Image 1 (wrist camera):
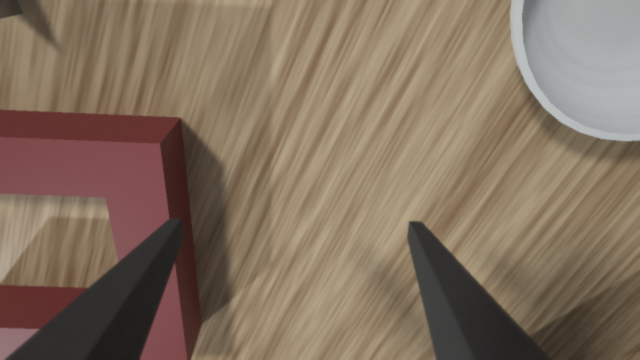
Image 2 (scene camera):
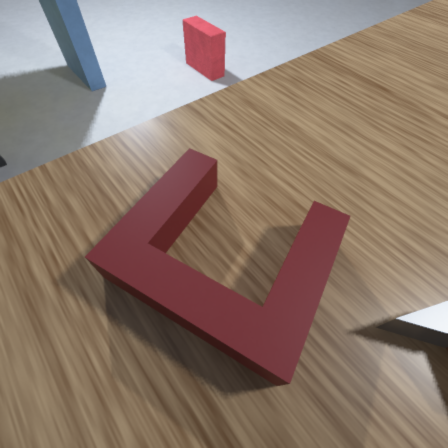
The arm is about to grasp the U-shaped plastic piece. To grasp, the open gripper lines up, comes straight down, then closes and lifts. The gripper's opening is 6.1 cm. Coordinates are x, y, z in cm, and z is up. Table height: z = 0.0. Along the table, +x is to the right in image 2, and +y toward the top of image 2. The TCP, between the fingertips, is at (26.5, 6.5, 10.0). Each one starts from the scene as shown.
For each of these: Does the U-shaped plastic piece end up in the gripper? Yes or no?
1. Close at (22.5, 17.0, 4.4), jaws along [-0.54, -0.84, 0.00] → No
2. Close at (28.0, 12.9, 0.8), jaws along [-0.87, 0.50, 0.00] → No
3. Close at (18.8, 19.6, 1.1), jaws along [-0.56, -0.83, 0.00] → No
